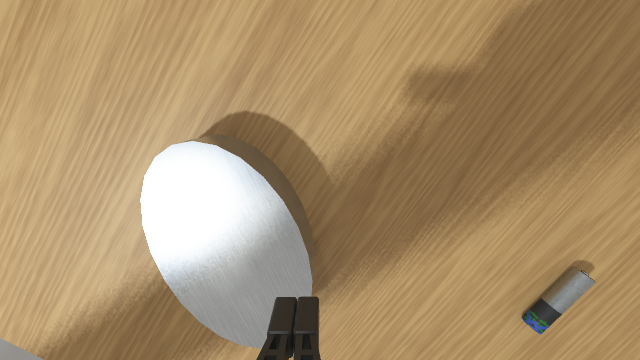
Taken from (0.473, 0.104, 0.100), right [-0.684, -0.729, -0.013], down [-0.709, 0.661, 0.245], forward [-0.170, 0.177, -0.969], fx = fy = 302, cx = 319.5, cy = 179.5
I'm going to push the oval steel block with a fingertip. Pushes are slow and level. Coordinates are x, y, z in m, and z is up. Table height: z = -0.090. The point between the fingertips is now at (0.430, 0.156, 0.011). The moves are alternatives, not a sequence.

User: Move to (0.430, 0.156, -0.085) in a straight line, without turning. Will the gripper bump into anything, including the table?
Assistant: Yes

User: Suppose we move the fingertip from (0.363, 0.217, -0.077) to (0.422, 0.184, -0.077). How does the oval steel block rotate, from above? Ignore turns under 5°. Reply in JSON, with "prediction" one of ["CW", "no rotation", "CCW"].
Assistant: {"prediction": "CCW"}

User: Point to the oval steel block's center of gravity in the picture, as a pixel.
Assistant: (238, 239)

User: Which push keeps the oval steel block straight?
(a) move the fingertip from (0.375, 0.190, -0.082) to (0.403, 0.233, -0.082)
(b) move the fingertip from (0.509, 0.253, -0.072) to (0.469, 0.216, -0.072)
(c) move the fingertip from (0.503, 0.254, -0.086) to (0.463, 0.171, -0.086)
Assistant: (b)

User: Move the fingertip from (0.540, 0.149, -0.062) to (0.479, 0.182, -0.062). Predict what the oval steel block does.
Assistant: It slides along with almost no turn.

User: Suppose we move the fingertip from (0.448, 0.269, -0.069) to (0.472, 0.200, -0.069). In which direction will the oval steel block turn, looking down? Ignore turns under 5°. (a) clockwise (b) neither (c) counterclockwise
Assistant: a

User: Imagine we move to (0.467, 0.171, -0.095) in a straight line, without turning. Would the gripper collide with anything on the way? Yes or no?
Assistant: Yes

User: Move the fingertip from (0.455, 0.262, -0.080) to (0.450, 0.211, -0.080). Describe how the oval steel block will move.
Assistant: It slides along with almost no turn.

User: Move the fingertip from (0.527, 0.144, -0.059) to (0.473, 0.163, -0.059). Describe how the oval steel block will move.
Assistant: It slides, and turns clockwise by about 5° (seen from above).

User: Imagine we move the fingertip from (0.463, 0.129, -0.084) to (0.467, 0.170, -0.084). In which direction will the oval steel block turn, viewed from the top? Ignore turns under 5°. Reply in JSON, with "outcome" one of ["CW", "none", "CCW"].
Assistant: {"outcome": "CCW"}

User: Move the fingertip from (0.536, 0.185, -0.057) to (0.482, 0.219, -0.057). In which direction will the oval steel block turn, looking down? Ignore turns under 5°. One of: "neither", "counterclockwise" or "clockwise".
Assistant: counterclockwise

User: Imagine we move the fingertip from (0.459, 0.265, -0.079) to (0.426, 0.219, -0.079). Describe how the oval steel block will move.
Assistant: It slides, and turns counterclockwise by about 25° (seen from above).

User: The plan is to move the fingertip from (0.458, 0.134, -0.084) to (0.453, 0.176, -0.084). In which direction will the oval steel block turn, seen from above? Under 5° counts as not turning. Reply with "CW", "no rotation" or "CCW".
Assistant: no rotation

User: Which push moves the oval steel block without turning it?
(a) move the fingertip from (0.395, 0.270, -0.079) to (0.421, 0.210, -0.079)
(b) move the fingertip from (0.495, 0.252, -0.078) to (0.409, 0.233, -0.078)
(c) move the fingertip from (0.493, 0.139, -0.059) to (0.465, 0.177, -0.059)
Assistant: (c)
